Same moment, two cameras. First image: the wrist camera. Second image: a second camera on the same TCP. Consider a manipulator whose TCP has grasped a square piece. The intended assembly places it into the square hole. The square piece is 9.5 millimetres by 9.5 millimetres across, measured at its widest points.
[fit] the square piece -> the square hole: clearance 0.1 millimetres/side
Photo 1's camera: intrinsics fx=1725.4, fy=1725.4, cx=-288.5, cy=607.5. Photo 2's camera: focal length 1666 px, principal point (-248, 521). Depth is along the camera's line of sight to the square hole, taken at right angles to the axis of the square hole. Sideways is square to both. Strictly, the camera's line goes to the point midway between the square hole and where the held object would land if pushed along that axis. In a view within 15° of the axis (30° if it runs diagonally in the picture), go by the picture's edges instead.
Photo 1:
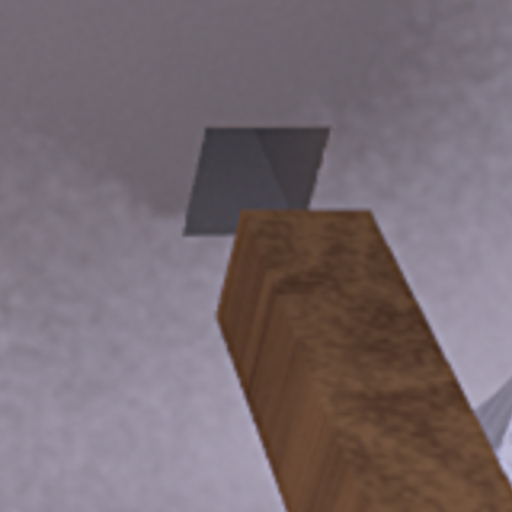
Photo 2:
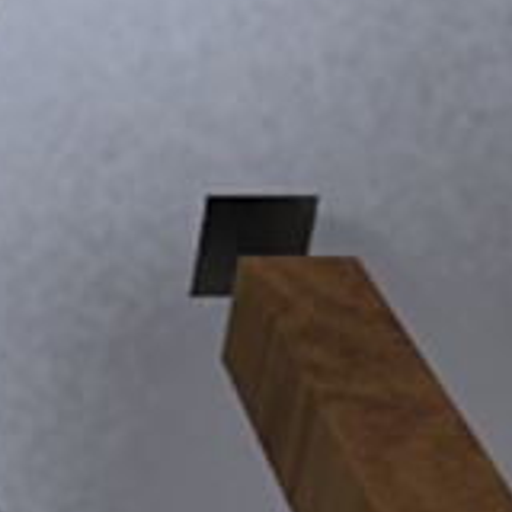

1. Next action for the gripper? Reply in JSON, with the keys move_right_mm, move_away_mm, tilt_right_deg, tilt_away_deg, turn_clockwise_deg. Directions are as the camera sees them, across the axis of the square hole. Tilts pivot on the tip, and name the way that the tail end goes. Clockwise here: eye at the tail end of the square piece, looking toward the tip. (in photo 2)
{"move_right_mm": 0.0, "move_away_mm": 0.1, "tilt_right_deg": 0, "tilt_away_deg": 0, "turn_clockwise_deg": 0}
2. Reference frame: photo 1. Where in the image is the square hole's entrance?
(255, 183)
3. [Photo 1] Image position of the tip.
(290, 264)
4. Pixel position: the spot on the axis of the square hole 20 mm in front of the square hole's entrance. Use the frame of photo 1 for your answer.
(317, 329)
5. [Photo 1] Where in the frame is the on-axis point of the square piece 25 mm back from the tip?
(383, 477)
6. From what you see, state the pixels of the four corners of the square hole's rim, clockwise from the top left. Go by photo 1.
(207, 128), (331, 128), (301, 236), (183, 236)
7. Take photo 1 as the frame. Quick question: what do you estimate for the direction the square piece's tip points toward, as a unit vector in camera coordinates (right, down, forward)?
[0.00, -0.70, 0.71]
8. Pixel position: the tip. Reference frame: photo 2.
(287, 308)
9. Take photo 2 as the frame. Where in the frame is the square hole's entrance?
(253, 247)
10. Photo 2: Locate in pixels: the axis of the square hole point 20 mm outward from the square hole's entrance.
(316, 359)
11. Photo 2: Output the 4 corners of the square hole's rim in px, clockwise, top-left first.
(207, 195), (319, 195), (298, 296), (190, 296)
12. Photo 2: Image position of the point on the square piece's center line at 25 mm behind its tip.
(379, 475)
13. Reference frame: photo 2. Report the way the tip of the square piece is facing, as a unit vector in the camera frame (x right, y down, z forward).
[0.00, -0.57, 0.82]
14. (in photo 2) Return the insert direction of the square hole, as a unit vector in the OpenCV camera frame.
[0.00, -0.57, 0.82]
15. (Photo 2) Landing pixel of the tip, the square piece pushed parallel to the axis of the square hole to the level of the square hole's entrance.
(252, 246)
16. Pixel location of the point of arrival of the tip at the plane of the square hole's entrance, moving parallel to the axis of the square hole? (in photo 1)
(256, 184)
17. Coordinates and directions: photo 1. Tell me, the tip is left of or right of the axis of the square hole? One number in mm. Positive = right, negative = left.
0
